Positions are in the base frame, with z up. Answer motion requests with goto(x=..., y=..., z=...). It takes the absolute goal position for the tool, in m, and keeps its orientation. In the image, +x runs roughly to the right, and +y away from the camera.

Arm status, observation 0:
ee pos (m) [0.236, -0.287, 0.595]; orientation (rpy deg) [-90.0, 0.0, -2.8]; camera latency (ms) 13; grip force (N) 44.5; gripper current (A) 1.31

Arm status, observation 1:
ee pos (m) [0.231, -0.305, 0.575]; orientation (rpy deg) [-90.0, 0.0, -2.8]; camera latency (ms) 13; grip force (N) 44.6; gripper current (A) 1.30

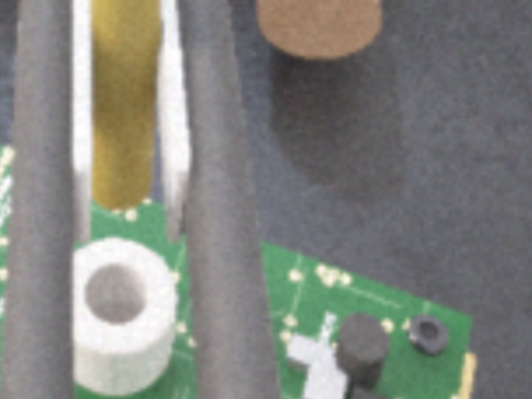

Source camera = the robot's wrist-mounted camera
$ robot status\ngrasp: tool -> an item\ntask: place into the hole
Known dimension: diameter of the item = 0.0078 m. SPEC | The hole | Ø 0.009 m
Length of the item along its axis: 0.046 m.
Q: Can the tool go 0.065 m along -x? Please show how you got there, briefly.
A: Now at [0.231, -0.305, 0.575]
Move by [-0.065, 0.000, 0.000]
x: 0.231 - 0.065 = 0.166
y: -0.305 + 0.000 = -0.305
z: 0.575 + 0.000 = 0.575
Final answer: goto(x=0.166, y=-0.305, z=0.575)
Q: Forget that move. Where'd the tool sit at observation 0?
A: [0.236, -0.287, 0.595]
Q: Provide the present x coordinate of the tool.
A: 0.231 m
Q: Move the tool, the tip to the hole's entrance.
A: goto(x=0.231, y=-0.305, z=0.550)
